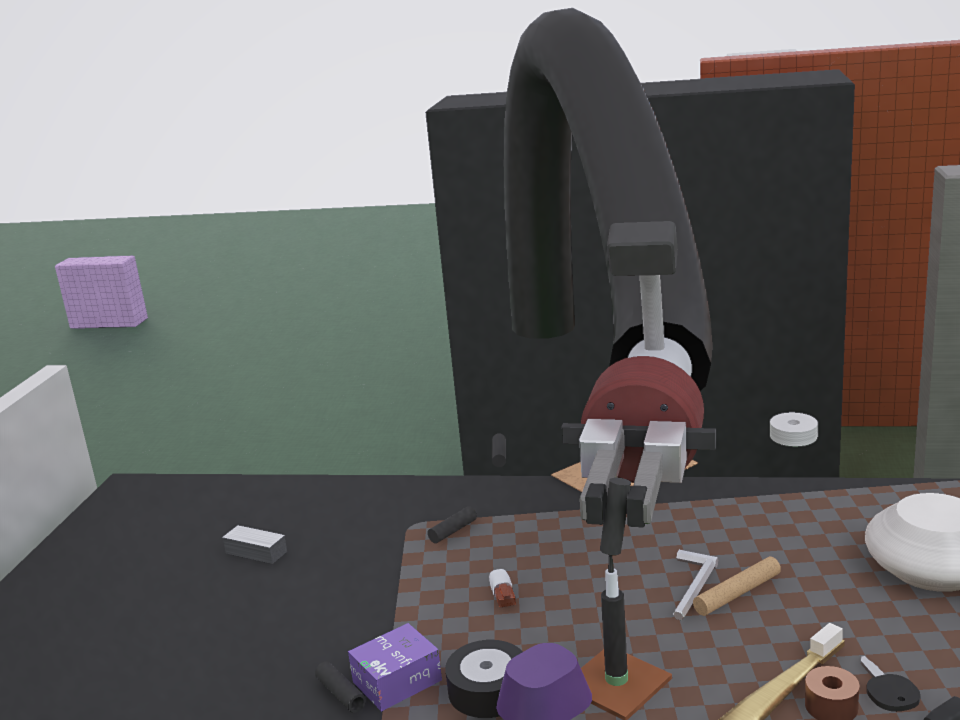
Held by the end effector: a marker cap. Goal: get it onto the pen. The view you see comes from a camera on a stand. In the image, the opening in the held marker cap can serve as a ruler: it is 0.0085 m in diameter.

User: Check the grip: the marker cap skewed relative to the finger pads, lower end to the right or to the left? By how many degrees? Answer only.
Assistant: left, 8°
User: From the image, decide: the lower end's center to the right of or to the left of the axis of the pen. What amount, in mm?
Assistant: 0 mm
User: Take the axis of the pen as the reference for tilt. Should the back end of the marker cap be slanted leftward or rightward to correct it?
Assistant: It should be slanted leftward.
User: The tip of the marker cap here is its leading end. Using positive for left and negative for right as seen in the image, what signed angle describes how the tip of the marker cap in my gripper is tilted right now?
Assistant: 10°
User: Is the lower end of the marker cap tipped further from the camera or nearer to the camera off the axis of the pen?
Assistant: nearer
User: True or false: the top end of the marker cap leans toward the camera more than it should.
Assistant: False
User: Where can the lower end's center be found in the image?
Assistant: (610, 551)
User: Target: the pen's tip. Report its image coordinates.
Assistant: (610, 556)
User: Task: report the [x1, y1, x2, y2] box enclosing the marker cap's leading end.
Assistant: [599, 546, 621, 555]
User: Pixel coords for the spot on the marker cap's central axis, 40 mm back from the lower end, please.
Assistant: (619, 485)
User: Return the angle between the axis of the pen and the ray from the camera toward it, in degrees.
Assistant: 58°
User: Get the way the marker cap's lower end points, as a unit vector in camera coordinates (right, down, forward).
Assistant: [-0.10, 0.97, 0.22]
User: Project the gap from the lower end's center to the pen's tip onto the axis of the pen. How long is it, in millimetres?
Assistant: 4 mm
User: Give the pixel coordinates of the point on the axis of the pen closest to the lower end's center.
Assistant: (610, 549)
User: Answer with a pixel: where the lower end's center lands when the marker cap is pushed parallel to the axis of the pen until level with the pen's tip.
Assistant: (610, 557)
